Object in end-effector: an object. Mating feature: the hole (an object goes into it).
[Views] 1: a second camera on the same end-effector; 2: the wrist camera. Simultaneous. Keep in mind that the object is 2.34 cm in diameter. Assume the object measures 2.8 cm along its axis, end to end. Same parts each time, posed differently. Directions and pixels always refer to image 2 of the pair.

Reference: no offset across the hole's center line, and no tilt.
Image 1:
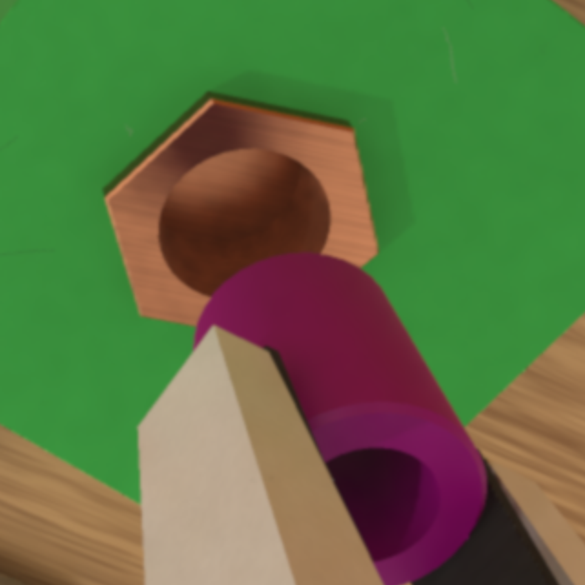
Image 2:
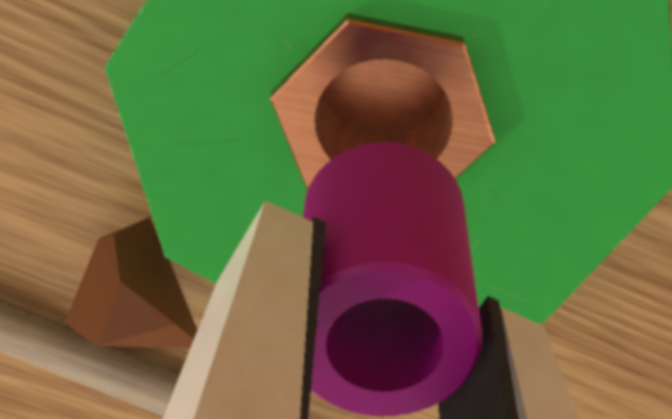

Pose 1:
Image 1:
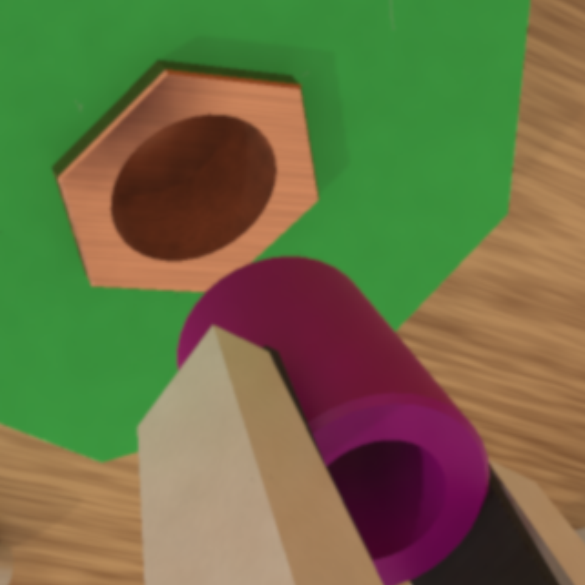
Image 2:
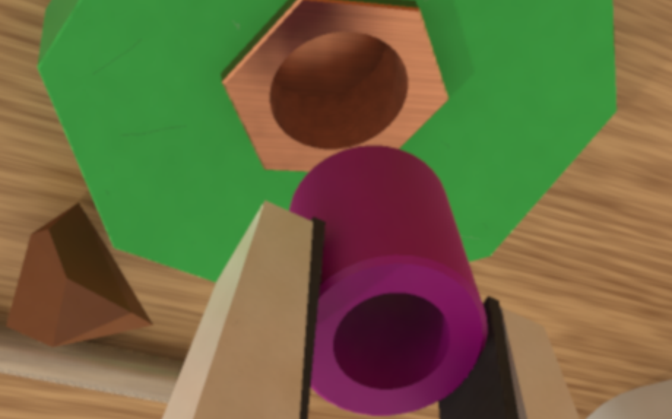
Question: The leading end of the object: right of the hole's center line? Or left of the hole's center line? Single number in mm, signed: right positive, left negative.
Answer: -1.5
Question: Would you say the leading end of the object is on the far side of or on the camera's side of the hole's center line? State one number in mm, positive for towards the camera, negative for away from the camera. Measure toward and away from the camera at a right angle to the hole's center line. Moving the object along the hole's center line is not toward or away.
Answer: -2.8
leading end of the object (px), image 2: [369, 216]
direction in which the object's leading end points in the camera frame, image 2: [-0.12, -0.36, 0.93]

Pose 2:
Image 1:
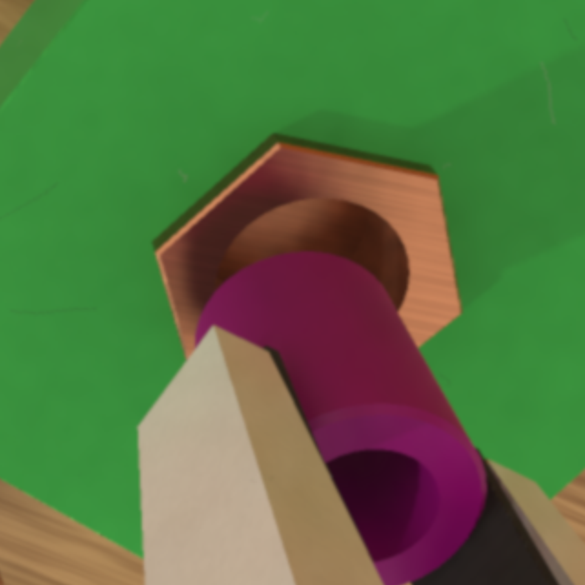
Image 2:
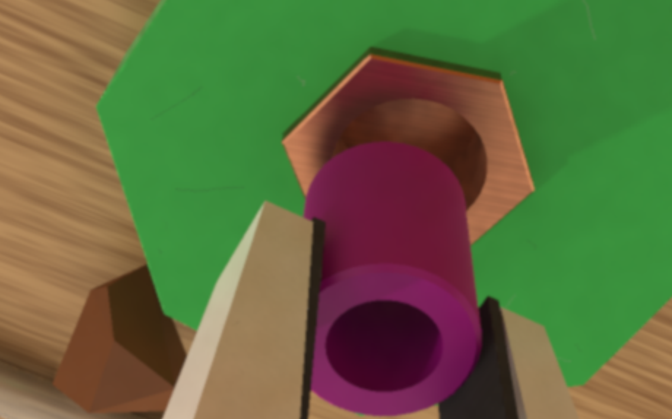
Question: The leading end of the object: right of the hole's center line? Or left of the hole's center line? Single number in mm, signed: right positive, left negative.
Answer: -3.8
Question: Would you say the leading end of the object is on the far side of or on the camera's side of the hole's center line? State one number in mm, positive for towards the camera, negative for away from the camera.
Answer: -2.4
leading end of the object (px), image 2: [385, 211]
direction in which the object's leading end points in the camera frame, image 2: [-0.01, -0.41, 0.91]

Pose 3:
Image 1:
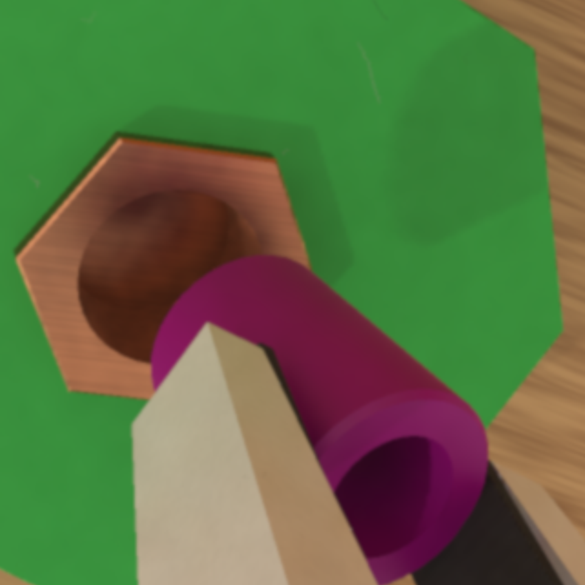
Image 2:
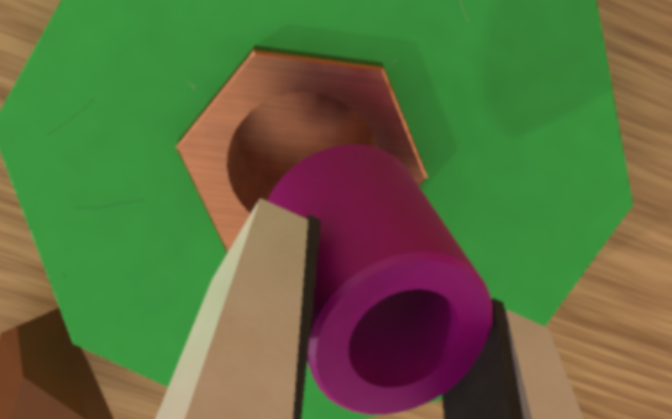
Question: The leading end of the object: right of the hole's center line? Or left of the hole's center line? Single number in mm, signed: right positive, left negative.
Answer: 5.7
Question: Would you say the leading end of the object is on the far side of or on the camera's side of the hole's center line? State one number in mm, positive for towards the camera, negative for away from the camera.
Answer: -2.9
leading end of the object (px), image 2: [341, 216]
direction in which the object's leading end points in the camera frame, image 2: [-0.32, -0.36, 0.88]
